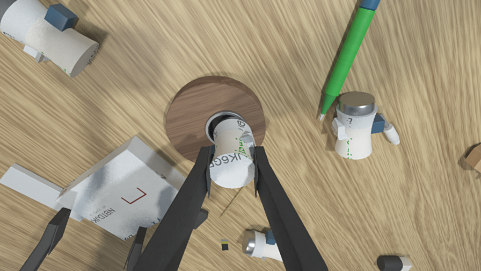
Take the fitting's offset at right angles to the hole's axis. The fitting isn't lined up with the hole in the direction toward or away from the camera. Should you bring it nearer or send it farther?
Farther
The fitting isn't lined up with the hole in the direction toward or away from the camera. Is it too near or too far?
Too near
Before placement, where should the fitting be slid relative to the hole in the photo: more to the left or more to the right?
It should be slid more to the left.
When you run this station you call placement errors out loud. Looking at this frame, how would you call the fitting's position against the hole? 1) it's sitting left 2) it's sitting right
2
